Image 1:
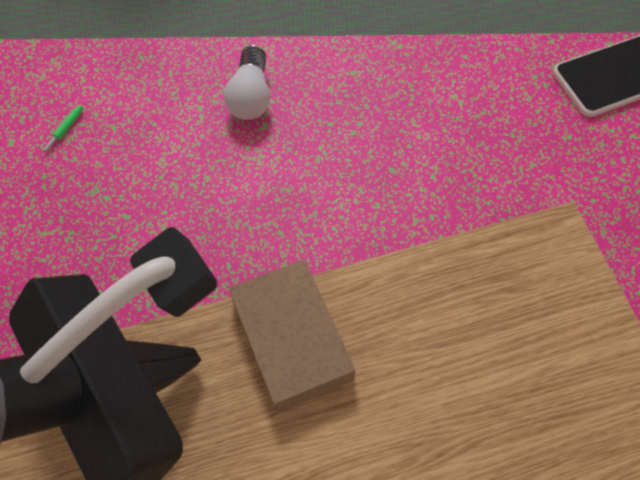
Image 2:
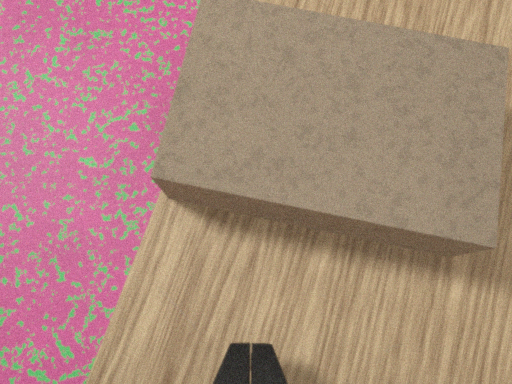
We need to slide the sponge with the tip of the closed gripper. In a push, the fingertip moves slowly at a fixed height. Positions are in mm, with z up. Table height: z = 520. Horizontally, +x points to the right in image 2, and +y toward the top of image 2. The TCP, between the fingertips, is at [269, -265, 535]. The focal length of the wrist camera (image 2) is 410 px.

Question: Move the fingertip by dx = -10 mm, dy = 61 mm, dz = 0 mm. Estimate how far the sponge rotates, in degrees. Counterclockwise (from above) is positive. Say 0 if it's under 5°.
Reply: -14

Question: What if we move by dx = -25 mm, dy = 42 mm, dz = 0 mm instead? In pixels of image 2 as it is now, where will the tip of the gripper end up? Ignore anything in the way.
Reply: [176, 217]

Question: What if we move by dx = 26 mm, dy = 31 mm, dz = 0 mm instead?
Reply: [329, 249]

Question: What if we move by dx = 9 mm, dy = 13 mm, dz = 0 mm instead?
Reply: [279, 306]
